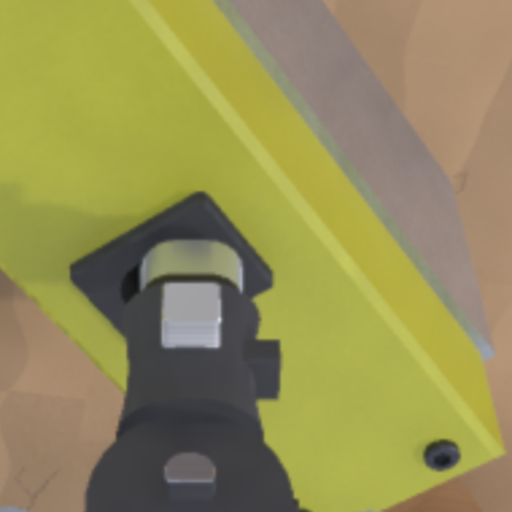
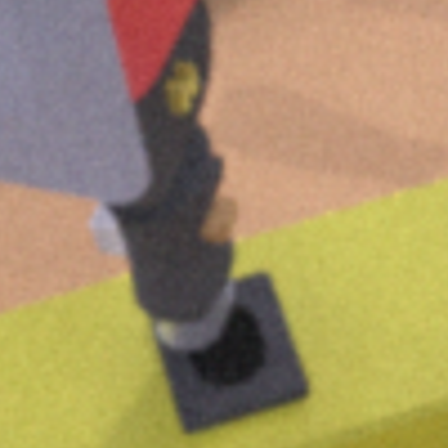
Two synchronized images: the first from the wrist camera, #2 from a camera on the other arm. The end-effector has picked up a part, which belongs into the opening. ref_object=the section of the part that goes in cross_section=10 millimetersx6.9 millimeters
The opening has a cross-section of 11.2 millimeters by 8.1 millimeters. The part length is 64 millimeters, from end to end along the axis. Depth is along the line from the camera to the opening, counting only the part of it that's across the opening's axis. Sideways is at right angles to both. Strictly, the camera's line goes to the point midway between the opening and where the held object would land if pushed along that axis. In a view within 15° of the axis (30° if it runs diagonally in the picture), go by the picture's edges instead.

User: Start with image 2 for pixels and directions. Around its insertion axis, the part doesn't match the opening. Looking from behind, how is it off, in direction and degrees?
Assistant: Clockwise by 34.2°

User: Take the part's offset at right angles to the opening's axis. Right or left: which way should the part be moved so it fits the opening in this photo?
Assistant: right

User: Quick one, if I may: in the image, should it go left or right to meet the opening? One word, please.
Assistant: right

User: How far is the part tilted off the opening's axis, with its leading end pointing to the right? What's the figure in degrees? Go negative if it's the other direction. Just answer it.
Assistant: -0.3

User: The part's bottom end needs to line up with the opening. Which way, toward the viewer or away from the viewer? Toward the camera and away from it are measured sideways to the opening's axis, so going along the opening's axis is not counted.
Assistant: Toward

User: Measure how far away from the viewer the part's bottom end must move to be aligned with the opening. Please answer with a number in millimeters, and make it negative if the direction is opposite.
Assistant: -3.6

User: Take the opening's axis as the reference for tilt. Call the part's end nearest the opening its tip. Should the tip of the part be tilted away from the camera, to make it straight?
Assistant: No

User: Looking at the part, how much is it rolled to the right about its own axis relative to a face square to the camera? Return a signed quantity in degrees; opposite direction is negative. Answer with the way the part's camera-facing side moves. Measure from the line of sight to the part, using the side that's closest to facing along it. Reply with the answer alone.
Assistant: -32.8
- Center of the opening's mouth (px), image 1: [172, 282]
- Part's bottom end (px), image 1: [191, 265]
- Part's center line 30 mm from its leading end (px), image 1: [189, 488]
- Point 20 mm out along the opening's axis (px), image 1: [179, 417]
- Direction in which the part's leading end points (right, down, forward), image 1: [0.04, -0.72, 0.69]
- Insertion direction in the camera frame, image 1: [-0.01, -0.69, 0.72]
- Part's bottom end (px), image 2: [195, 312]
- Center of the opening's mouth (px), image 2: [225, 344]
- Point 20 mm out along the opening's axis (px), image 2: [191, 218]
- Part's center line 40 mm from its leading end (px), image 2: [126, 51]
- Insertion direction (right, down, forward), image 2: [-0.01, 0.60, 0.80]
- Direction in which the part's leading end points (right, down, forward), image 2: [-0.04, 0.55, 0.83]
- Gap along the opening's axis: 1.9 mm
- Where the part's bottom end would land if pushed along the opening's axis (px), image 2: [198, 323]
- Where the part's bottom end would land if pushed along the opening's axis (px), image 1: [190, 253]

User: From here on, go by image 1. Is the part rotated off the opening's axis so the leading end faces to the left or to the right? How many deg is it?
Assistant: Right, 2.9°

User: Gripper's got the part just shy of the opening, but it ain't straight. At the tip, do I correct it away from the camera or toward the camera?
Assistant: Away

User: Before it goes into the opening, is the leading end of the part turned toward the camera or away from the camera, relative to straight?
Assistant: toward
